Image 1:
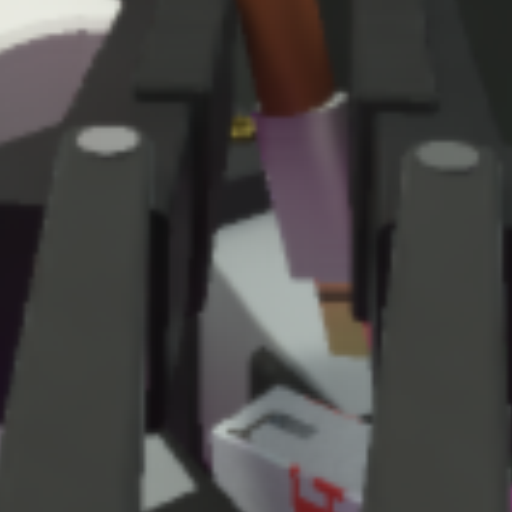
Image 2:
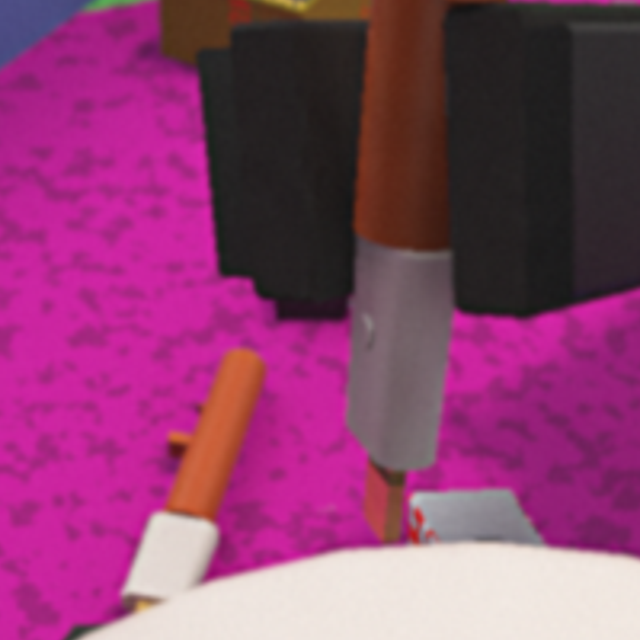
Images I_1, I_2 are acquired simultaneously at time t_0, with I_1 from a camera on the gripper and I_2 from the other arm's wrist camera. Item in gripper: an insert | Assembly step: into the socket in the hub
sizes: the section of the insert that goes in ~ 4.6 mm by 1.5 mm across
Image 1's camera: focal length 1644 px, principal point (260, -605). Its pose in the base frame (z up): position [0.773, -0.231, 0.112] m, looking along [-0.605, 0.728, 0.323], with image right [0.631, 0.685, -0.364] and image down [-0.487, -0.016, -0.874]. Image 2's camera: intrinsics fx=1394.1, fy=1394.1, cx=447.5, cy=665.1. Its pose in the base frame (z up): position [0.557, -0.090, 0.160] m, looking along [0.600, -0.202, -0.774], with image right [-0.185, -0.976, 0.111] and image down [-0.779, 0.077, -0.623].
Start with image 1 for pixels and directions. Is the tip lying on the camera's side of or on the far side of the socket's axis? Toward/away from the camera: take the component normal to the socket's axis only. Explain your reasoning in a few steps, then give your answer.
Image 1: tip at (353, 353), socket at (292, 425)
Image 2: tip at (380, 529), socket at (493, 549)
Let g be the gap along the axis, d the offset away from image 1's camera, and s the offset to the right in image 1
s ≈ 6.5 mm
In image 1 it looks 5.5 mm out along the axis: 0.88 g + 0.47 d - 0.01 s = 5.5
In image 2 it looks 1.3 mm out along the axis: 0.92 g - 0.34 d + 0.21 s = 1.3
Solving: g = 2.5 mm, d = 7.1 mm
=> far side
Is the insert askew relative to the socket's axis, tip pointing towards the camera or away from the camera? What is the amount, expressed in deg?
towards, 3°
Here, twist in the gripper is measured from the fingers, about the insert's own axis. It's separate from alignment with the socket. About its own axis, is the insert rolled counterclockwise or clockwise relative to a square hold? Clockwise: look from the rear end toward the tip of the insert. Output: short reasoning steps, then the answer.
Across its tip, its midline runs from (334, 352) to (373, 354)
Square in the fingers, that would run from (331, 358) to (376, 348)
So it's rolled about 30° clockwise
=> clockwise
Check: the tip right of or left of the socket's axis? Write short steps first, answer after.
Tip at (353, 353), socket at (292, 425)
Gap along the axis ≈ 2.5 mm
Pushed straight in, it lands at (356, 379)
Its miss has a component of 67.4 px right
Scale that way ≈ 10.32 px/mm
Offset = 67.4 / 10.32 = 6.5 mm
=> right
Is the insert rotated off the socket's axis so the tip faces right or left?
right
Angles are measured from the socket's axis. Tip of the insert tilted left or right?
Right
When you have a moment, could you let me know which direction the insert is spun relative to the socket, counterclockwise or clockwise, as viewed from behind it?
Counterclockwise
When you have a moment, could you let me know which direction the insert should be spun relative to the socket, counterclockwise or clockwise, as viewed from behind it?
Clockwise
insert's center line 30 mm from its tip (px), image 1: (285, 44)
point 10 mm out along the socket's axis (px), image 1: (283, 316)
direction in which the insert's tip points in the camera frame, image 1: [0.23, 0.97, -0.11]
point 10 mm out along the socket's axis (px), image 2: (499, 434)
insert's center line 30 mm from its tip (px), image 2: (417, 148)
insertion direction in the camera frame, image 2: [-0.03, 0.88, 0.48]
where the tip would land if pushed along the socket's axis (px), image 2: (380, 557)
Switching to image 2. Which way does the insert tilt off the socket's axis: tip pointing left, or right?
left
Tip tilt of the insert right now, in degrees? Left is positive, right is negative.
+5°
